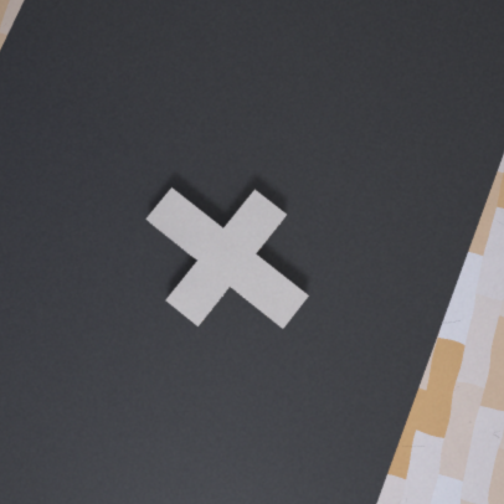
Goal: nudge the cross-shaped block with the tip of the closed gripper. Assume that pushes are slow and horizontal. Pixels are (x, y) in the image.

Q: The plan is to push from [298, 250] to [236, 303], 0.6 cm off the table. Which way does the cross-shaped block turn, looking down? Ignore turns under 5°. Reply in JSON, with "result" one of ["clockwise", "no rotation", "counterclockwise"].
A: {"result": "clockwise"}
